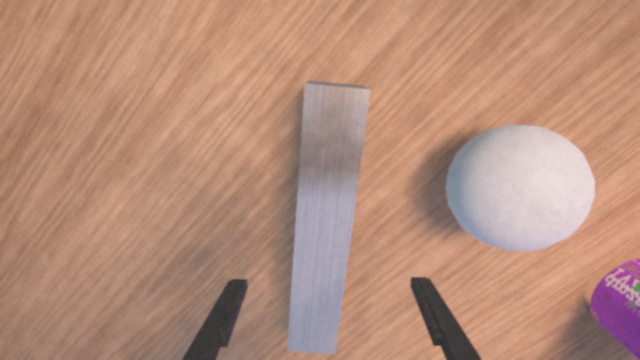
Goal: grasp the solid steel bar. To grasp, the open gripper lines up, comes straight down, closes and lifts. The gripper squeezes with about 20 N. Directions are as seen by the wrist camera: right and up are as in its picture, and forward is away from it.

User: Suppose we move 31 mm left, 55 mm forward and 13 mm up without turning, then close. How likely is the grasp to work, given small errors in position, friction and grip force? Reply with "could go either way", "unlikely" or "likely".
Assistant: unlikely

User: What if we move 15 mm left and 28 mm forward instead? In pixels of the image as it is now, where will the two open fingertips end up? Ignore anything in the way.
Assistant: (229, 263) and (361, 262)

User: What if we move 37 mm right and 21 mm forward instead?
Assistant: (340, 267) and (479, 266)

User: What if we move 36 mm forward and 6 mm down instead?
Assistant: (264, 272) and (389, 270)
